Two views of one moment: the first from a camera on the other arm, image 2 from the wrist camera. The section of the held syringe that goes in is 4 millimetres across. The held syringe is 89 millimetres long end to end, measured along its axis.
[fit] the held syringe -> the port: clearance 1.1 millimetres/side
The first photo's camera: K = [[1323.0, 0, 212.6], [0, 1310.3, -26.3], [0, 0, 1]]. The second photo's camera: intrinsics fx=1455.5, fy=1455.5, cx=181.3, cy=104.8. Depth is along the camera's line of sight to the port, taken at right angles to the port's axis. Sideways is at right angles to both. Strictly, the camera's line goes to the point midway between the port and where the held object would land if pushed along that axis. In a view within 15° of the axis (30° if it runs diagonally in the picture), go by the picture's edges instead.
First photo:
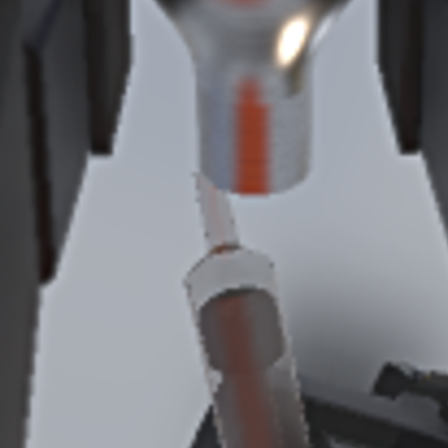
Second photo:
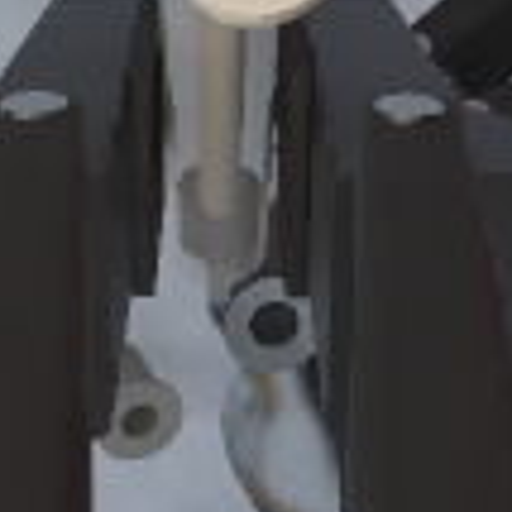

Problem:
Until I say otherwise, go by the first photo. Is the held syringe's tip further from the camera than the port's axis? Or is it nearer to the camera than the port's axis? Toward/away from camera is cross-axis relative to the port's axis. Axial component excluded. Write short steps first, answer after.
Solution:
The first photo: tip at x=207, y=171, port at x=254, y=161
The second photo: tip at x=217, y=292, port at x=274, y=324
Let g be the gap along the axis, d the offset away from the first photo's camera, and s the offset to the right in the first photo
s ≈ -5.4 mm
In the first photo it looks 1.1 mm out along the axis: 0.81 g - 0.59 d - 0.01 s = 1.1
In the second photo it looks -4.7 mm across the axis (right is positive): -0.99 d + 0.13 s = -4.7
Solving: g = 4.2 mm, d = 4.0 mm
Answer: Further
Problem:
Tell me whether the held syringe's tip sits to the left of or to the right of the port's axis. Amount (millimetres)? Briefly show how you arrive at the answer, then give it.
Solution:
Tip at x=207, y=171, port at x=254, y=161
Gap along the axis ≈ 4.3 mm
Pushed straight in, it lands at x=206, y=141
Its miss has a component of 47.6 px to the left
Scale that way ≈ 8.86 px/mm
Offset = 47.6 / 8.86 = 5.4 mm
Answer: 5.4 mm left
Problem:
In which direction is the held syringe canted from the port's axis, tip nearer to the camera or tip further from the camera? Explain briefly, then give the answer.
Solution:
Tip at x=207, y=171
30 mm back along its center line: x=253, y=388
If it were straight, that would be at x=213, y=363
The difference has a component of 30.5 px nearer to the camera
At about 5.86 px/mm, that's 30.5 / 5.86 = 5.2 mm
Its back end leans asin(5.2 / 30) = 10° that way, so its tip points further from the camera
Answer: Further
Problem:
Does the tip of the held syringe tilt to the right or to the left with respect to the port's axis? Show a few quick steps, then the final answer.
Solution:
Tip at x=207, y=171
30 mm back along its center line: x=253, y=388
If it were straight, that would be at x=213, y=363
The difference has a component of 39.2 px to the right
At about 8.04 px/mm, that's 39.2 / 8.04 = 4.9 mm
Its back end leans asin(4.9 / 30) = 9° that way, so its tip points to the left
Answer: Left
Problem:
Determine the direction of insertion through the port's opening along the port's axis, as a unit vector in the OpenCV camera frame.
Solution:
[-0.02, -0.88, -0.47]
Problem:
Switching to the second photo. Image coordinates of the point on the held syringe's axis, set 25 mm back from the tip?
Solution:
x=219, y=197
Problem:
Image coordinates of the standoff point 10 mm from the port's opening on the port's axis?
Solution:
x=258, y=286
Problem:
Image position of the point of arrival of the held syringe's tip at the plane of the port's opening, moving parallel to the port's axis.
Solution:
x=225, y=307
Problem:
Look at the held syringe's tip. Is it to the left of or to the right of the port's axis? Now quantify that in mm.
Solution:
4.6 mm left
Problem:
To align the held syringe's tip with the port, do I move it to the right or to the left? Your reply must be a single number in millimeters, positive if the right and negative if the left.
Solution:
4.6
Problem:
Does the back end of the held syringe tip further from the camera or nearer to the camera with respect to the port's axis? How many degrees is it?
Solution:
8° nearer
